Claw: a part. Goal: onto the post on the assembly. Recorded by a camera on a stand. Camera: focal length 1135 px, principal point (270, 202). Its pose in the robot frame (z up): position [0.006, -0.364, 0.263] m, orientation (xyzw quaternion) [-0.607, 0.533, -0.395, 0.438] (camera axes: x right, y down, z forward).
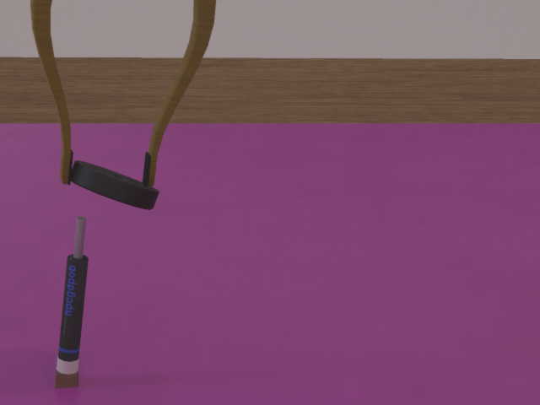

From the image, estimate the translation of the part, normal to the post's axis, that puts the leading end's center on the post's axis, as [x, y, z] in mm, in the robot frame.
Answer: [-17.6, 9.4, 1.7]
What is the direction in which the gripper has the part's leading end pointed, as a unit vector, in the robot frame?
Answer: [-0.28, 0.31, -0.91]
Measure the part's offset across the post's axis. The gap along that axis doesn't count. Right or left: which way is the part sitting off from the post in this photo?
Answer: right
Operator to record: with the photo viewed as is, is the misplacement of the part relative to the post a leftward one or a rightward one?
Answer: Rightward
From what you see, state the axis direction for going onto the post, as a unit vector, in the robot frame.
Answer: [-0.03, 0.12, -0.99]
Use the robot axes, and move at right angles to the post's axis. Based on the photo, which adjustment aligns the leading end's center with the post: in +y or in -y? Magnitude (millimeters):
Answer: 9.4 mm +y
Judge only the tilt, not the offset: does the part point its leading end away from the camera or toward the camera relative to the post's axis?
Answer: Toward
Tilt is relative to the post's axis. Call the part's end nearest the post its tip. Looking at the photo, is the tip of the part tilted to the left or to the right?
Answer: To the left.
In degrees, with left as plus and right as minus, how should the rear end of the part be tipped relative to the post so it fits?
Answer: +14.6°
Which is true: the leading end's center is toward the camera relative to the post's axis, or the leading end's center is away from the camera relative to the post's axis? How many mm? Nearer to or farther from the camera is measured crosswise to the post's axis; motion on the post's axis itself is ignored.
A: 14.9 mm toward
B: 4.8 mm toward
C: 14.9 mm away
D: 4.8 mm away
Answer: C
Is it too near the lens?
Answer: No
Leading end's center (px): (110, 194)
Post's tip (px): (81, 218)
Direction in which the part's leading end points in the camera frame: [-0.36, 0.93, 0.05]
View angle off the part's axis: 84.7°
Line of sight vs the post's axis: 71.6°
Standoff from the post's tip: 9.5 mm
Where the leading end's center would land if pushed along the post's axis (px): (108, 211)
